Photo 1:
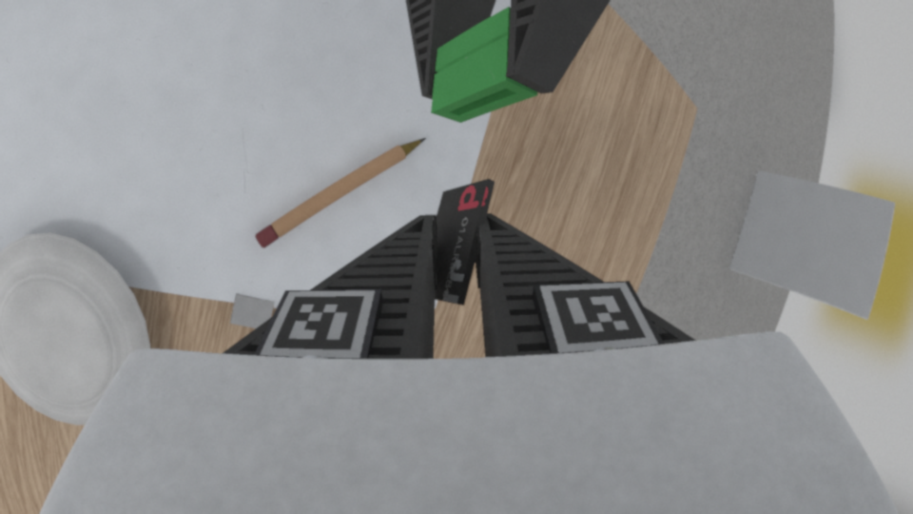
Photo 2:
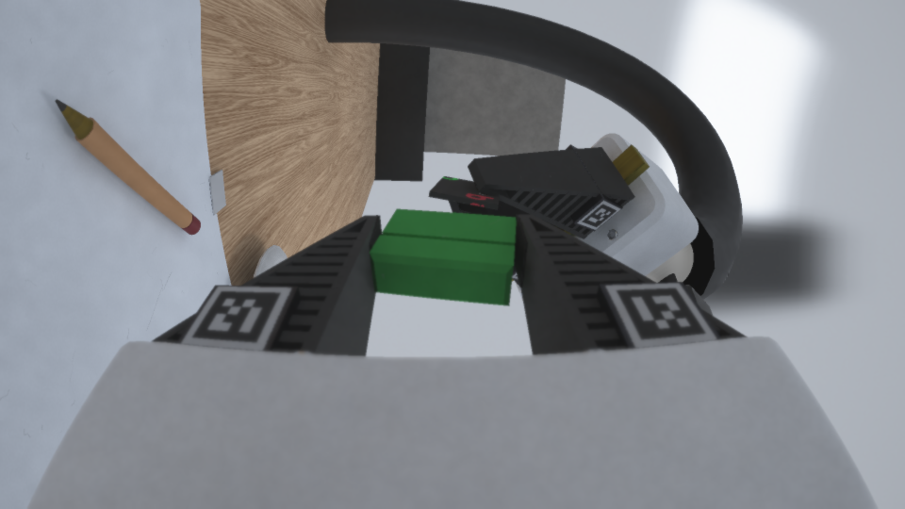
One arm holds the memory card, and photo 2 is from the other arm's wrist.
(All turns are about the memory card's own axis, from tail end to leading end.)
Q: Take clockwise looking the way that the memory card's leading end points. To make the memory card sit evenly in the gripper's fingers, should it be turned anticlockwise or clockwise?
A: Anticlockwise
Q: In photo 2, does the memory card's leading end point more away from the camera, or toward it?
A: Toward
